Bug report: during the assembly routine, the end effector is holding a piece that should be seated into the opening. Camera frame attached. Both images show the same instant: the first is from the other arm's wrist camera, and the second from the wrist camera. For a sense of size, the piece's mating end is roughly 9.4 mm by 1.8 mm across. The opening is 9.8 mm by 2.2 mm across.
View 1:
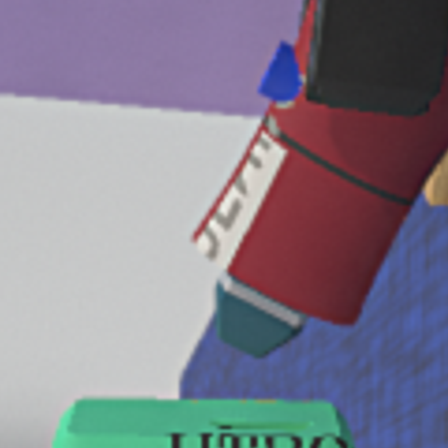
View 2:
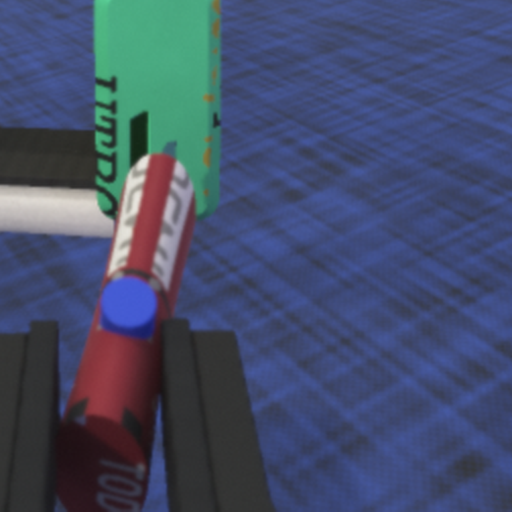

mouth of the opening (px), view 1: (260, 425)
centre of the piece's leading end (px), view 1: (239, 347)
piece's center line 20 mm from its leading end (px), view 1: (338, 163)
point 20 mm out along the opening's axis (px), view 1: (268, 213)
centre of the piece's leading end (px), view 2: (169, 156)
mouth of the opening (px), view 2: (139, 152)
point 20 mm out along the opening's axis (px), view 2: (144, 234)
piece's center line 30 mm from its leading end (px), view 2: (108, 431)
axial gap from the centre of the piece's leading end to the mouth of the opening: 6.9 mm
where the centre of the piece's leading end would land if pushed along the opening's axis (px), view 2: (166, 133)
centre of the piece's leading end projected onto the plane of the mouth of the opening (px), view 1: (237, 414)
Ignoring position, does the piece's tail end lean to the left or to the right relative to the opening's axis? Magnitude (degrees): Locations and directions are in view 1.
right, 24.9 degrees
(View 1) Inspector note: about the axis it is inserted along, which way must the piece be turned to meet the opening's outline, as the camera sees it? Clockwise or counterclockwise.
counterclockwise
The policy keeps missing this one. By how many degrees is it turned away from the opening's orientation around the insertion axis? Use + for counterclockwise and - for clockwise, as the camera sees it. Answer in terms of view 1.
-5.9°
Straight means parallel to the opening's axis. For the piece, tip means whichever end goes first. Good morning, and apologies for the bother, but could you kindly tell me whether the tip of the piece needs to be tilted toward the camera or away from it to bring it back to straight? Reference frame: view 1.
Toward
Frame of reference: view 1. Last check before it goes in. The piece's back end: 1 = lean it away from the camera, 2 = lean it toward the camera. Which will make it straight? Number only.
1
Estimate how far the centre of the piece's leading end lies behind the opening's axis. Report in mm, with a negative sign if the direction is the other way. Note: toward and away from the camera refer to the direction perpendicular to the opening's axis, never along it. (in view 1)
3.1
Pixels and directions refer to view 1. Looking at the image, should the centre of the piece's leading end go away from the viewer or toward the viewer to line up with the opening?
toward
